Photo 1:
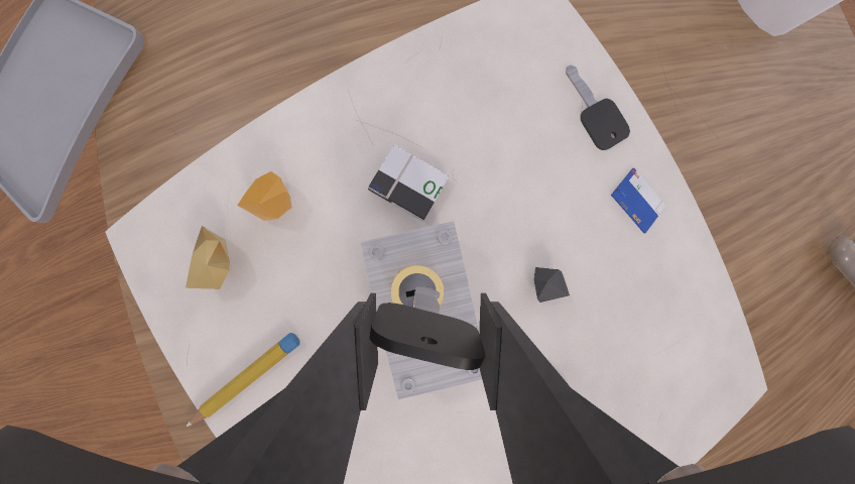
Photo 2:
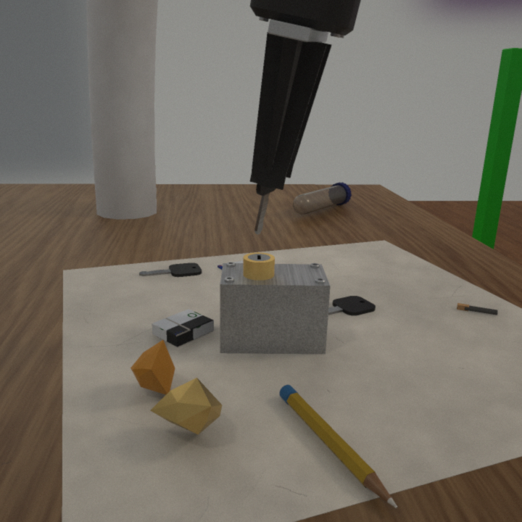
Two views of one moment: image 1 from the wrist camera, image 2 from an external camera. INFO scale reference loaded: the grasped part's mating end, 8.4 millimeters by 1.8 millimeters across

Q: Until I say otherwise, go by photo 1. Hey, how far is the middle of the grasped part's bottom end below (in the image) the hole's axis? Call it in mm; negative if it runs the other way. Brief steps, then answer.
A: Tip at [427, 290], hole at [417, 292]
Gap along the axis ≈ 14.8 mm
Pushed straight in, it lands at [424, 287]
Its miss has a component of 4.6 px up in the image
Scale that way ≈ 2.63 px/mm
Offset = 4.6 / 2.63 = 1.7 mm
=> -1.7

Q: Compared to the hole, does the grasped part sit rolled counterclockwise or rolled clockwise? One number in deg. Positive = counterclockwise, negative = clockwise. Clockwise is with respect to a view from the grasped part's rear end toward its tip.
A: -28

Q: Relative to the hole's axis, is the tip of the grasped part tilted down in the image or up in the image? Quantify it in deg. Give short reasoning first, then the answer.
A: Tip at [427, 290]
50 mm back along its center line: [427, 346]
If it were straight, that would be at [444, 305]
The difference has a component of 41.8 px down in the image
At about 4.31 px/mm, that's 41.8 / 4.31 = 9.7 mm
Its rear end leans asin(9.7 / 50) = 11° that way, so its tip points up in the image
=> up, 11°

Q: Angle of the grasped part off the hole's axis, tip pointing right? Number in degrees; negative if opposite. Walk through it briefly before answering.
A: Tip at [427, 290]
50 mm back along its center line: [427, 346]
If it were straight, that would be at [444, 305]
The difference has a component of 16.4 px left
At about 4.37 px/mm, that's 16.4 / 4.37 = 3.8 mm
Its rear end leans asin(3.8 / 50) = 4° that way, so its tip points right
=> 4

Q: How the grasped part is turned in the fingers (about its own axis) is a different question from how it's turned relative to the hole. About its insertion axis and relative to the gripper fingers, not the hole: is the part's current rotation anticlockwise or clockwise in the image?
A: clockwise
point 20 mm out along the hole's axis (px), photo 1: [420, 296]
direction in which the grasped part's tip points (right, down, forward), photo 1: [0.00, -0.15, 0.99]
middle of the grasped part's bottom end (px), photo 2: [257, 233]
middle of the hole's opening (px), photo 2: [259, 257]
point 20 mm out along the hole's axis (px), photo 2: [259, 227]
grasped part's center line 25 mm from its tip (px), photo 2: [265, 196]
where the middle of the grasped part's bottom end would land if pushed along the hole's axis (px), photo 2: [257, 255]

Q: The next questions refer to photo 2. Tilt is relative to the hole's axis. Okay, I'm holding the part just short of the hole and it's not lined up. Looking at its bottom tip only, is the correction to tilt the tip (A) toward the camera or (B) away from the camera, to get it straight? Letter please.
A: A
